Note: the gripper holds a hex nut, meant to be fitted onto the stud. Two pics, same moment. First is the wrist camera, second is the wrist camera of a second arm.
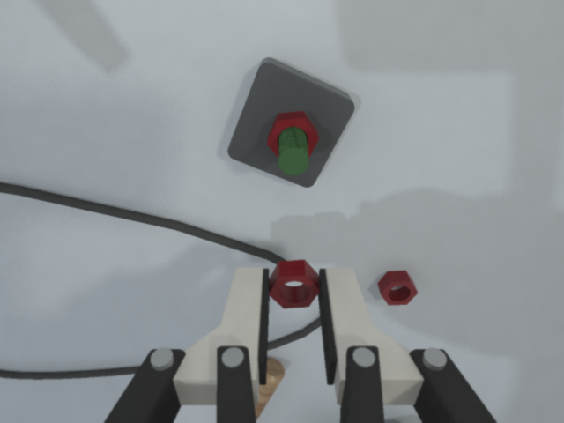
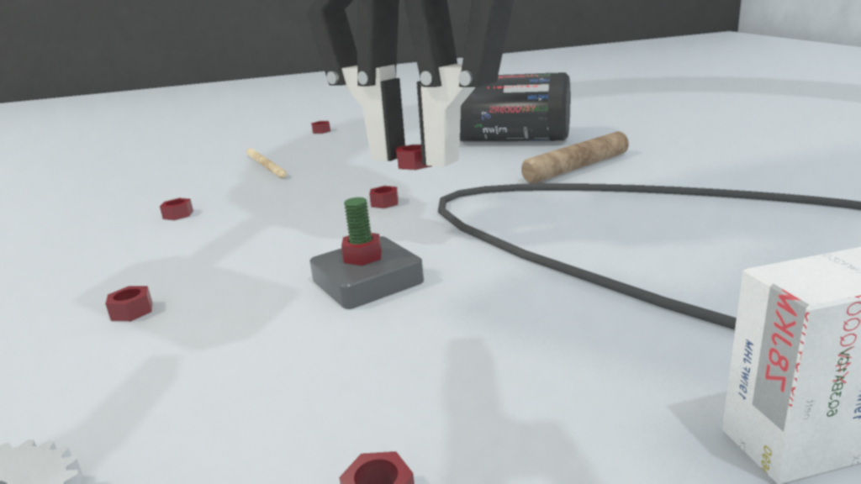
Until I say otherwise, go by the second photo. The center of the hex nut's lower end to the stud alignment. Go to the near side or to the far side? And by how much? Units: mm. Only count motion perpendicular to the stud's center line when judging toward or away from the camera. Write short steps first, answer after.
The second photo: leading end at (415, 165), stud at (355, 200)
The first photo: leading end at (293, 275), stud at (293, 162)
Let g be the gap along the axis, d the offset away from the second photo's camera, and s the offset to the right in the second photo
s ≈ 22.4 mm
In the second photo it looks 10.2 mm out along the axis: 0.95 g + 0.32 d - 0.02 s = 10.2
In the first photo it looks -1.2 mm across the axis (right is positive): 0.6 d - 0.8 s = -1.2
Solving: g = 1.8 mm, d = 27.9 mm
Answer: 27.9 mm to the near side
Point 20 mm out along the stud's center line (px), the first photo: (295, 203)
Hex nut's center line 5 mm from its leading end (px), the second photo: (414, 152)
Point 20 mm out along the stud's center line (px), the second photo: (347, 141)
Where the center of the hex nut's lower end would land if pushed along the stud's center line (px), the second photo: (415, 170)
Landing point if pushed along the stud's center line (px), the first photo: (293, 271)

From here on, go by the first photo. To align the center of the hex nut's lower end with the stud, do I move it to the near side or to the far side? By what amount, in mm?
36.0 mm to the near side

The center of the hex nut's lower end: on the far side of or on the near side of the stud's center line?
Far side
